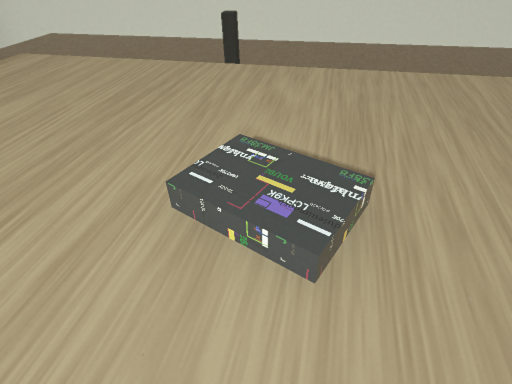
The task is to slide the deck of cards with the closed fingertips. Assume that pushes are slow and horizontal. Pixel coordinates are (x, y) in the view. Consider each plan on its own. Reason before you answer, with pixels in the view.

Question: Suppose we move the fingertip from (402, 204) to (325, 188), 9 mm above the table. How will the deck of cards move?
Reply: Center of mass: (269, 193)
Looking along the push, its line passes 13 mm right of the center of mass.
Pushing on the right turns it counterclockwise.
Answer: It slides, and turns counterclockwise by about 10° (seen from above).

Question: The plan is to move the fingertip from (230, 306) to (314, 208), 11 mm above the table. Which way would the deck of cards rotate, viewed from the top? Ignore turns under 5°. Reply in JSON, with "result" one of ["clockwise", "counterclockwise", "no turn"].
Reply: Center of mass: (269, 193)
Looking along the push, its line passes 26 mm right of the center of mass.
Pushing on the right turns it counterclockwise.
Answer: {"result": "counterclockwise"}
